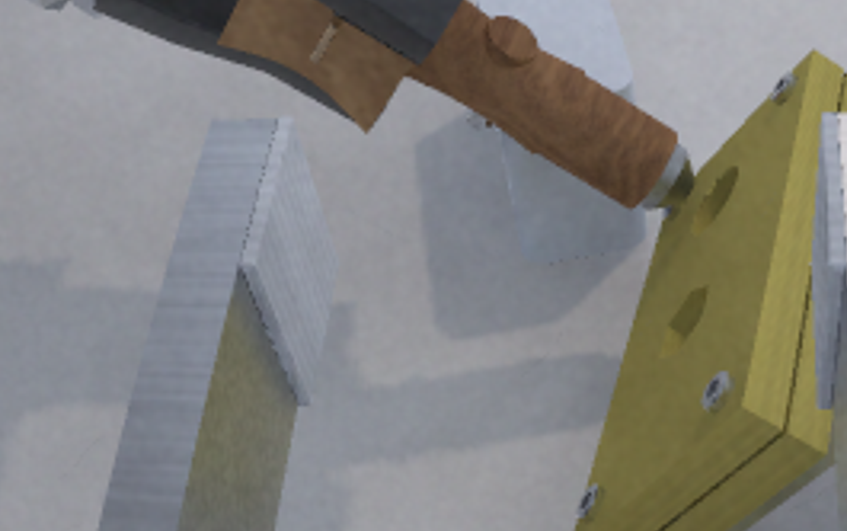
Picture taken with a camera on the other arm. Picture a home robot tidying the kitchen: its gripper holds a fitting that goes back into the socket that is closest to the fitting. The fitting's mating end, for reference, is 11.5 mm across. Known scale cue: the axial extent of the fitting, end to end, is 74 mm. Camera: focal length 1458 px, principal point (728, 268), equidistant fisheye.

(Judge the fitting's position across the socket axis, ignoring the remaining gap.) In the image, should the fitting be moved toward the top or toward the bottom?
Top
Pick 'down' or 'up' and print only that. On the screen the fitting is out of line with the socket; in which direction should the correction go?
up
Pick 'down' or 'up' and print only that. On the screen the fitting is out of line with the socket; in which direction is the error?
down
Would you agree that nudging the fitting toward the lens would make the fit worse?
No
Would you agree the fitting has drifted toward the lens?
No
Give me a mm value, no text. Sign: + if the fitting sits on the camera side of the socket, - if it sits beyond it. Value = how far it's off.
-5.0
